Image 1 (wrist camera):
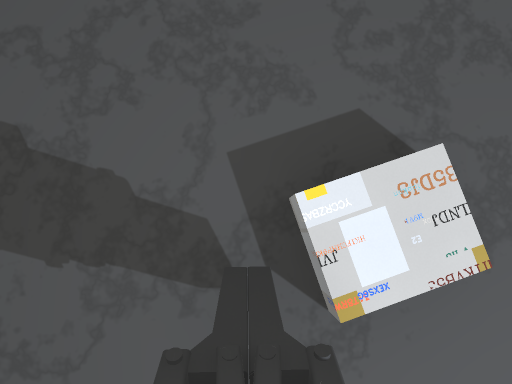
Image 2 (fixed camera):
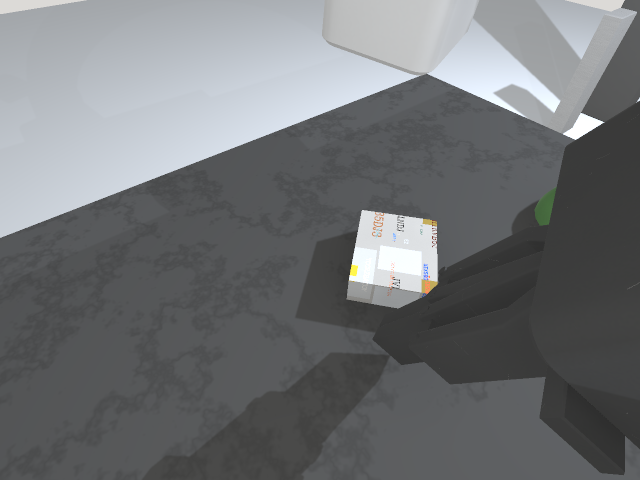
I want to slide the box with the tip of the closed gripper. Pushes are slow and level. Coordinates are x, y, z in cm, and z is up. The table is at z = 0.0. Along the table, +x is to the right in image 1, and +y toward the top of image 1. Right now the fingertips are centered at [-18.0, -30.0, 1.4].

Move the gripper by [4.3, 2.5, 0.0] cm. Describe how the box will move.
It slides, and turns clockwise by about 10° (seen from above).
